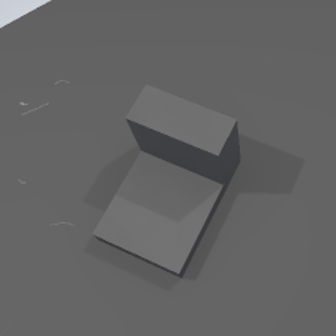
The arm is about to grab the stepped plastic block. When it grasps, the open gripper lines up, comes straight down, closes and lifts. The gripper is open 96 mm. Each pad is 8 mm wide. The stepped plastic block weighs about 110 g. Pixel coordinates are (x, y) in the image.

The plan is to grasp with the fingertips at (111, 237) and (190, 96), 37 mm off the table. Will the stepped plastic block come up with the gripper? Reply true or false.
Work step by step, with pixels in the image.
Way in: clear.
The fingers overlap it by 19 mm from their tips.
Width at the pads: 23 mm
Once gripped, the pads press on it head-on.
Weight: about 110 g
Center of mass: (177, 166), 17 mm horizontally from the middle of where it's gripped
The pads can hold that.
Answer: true
